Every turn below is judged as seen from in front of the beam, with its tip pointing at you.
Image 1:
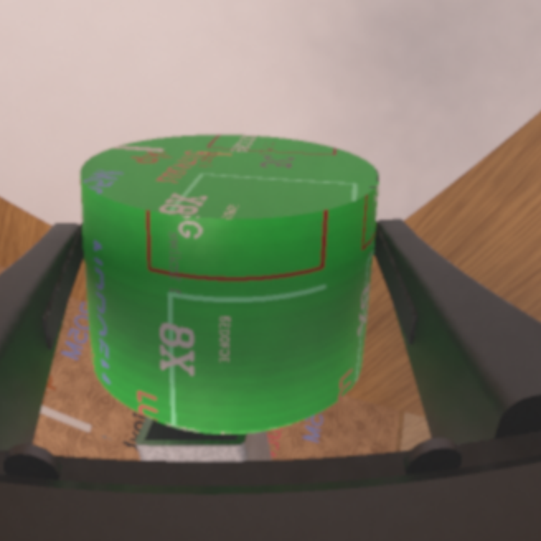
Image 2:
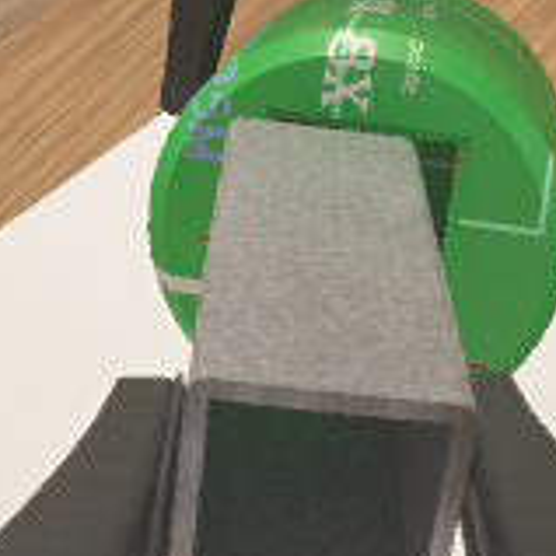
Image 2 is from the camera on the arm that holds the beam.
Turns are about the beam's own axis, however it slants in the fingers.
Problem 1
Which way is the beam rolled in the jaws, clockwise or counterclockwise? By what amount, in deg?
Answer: 8° counterclockwise

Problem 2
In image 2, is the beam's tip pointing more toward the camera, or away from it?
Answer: away
